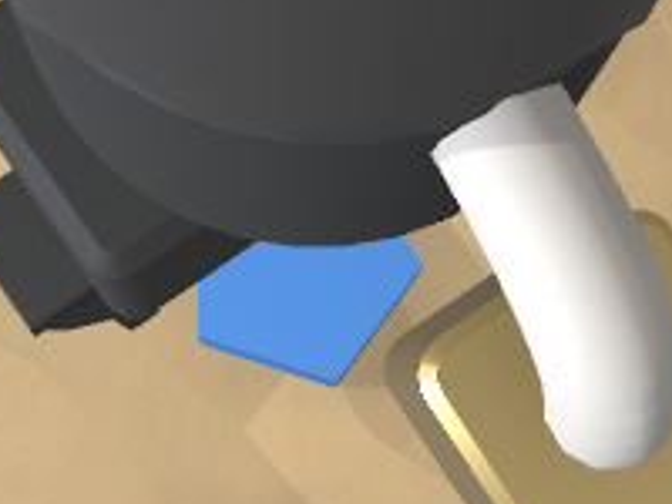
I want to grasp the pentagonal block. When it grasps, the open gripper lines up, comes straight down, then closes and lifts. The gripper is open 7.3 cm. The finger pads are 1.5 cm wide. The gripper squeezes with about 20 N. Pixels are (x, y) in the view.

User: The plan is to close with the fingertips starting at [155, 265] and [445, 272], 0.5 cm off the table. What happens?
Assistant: It's held firmly, and lifts cleanly.
